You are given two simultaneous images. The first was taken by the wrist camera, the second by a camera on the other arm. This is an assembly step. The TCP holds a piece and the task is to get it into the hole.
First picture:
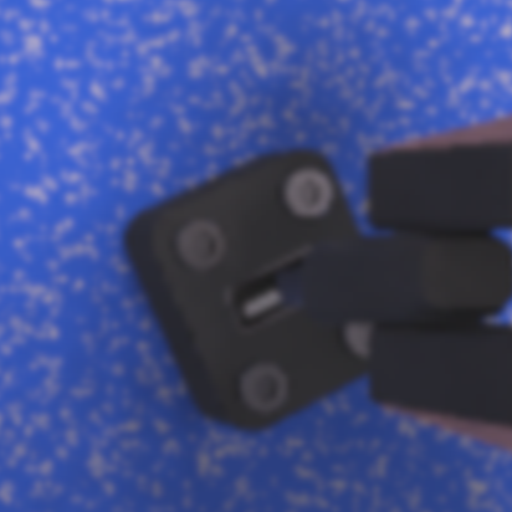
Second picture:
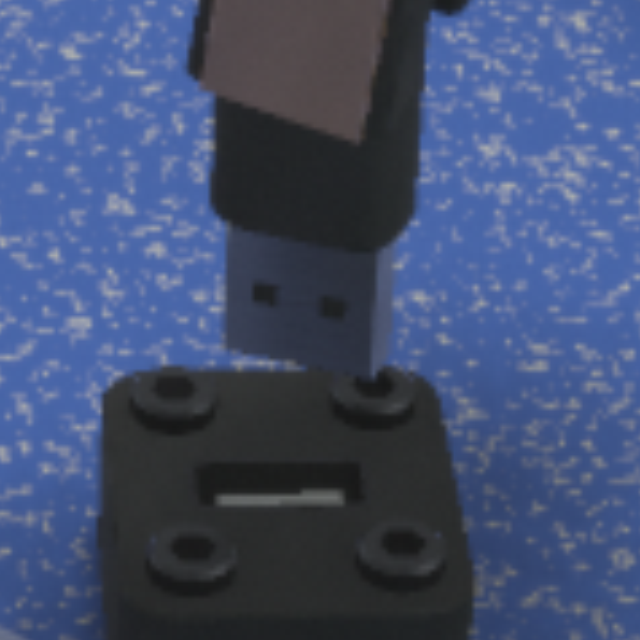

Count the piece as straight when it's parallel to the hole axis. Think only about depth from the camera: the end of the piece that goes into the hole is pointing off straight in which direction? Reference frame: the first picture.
Away from the camera

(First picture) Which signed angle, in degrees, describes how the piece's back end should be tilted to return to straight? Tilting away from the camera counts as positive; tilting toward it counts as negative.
+2.2°

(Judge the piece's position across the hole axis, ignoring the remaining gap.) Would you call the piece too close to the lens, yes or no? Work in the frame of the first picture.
No

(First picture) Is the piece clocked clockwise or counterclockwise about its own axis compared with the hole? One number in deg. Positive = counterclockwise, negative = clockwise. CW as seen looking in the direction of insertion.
-24.3

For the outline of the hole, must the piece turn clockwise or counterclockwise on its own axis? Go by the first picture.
Counterclockwise

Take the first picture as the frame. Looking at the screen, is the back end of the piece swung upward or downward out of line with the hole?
upward

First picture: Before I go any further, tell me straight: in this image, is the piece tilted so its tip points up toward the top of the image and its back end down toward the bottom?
No
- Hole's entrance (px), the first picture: [278, 289]
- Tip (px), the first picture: [323, 287]
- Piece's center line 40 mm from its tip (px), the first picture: [464, 273]
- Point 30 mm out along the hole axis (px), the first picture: [373, 298]
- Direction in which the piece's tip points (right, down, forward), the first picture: [-0.36, 0.09, 0.93]
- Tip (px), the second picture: [305, 352]
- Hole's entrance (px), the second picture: [279, 483]
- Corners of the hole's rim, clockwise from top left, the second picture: [194, 464], [358, 461], [365, 502], [198, 506]
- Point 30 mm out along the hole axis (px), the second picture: [299, 154]
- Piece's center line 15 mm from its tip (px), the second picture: [314, 177]
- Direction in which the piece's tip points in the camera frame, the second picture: [-0.05, 0.89, 0.45]
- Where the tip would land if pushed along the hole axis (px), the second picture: [297, 482]
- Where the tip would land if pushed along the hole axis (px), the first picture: [287, 284]
